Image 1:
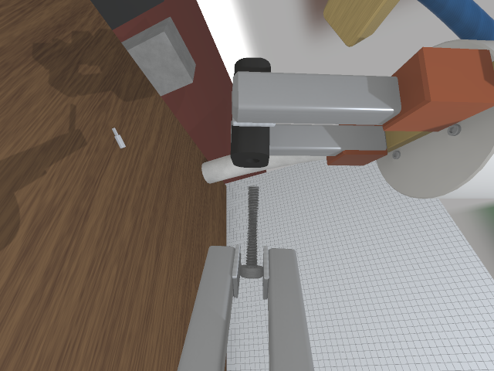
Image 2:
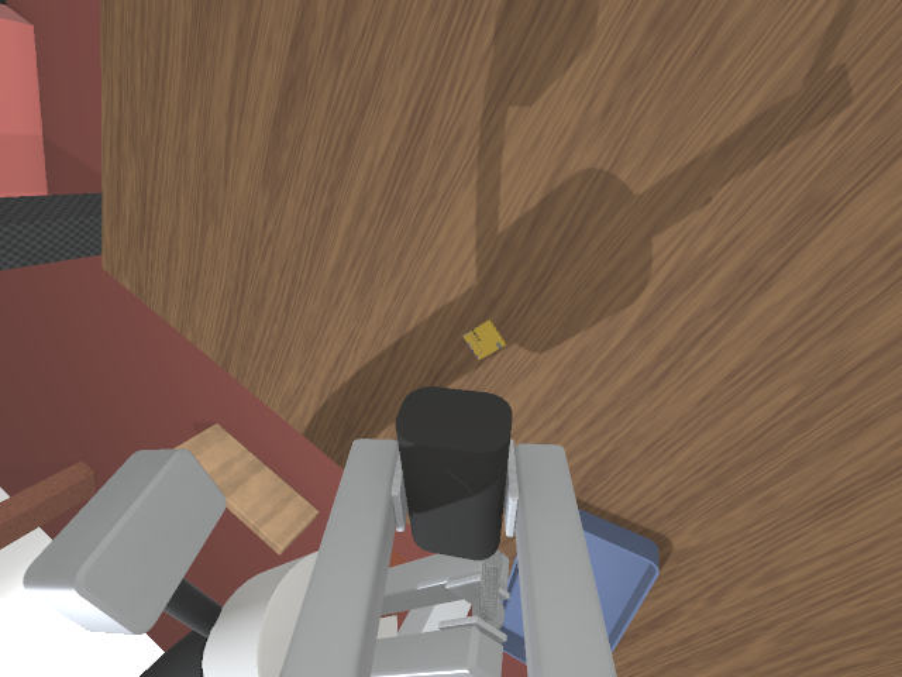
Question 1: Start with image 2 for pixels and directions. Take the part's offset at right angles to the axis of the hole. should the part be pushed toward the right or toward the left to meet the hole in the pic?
toward the left
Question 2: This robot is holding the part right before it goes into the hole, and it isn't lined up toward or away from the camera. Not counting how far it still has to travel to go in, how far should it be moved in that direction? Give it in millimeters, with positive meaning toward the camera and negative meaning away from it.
-1.7 mm
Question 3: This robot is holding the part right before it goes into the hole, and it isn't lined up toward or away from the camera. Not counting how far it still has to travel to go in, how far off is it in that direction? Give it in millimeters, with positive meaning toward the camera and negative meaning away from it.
+1.7 mm
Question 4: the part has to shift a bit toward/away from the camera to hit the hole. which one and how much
away, 1.7 mm
